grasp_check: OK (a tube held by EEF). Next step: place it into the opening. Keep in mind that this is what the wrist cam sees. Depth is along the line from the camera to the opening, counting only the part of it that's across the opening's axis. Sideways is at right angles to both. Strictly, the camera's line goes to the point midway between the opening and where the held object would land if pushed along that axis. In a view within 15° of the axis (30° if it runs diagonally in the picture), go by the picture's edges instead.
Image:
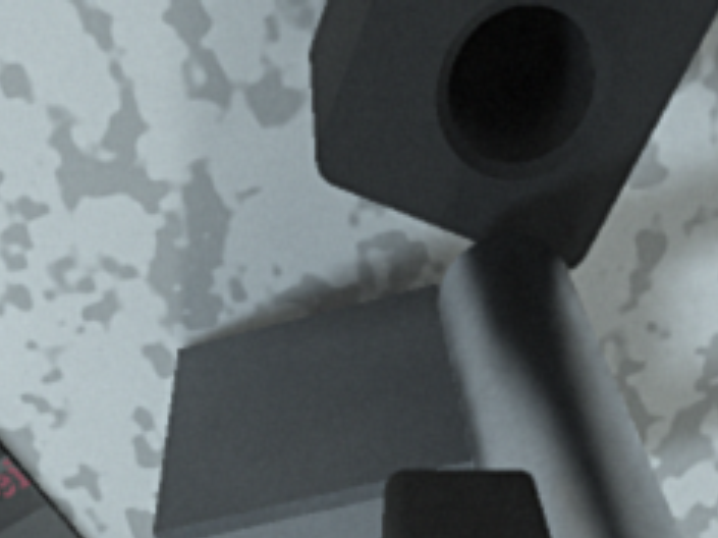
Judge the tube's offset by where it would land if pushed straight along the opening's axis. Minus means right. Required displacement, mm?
-8.2 mm

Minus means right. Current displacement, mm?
8.2 mm

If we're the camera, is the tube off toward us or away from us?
away from us
